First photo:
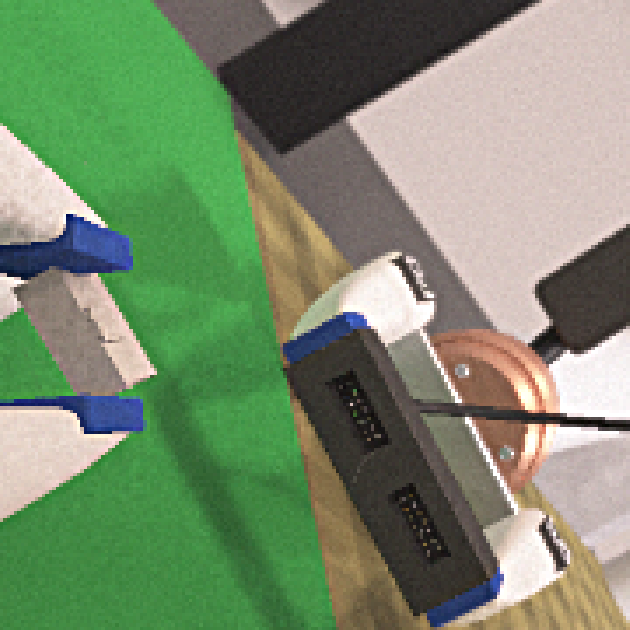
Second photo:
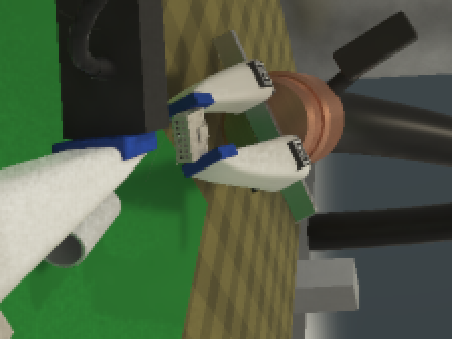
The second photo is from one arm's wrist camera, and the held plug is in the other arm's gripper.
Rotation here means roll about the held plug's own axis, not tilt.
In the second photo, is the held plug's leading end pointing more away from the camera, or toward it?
toward

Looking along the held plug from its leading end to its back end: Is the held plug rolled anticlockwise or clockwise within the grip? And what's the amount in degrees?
clockwise, 23°
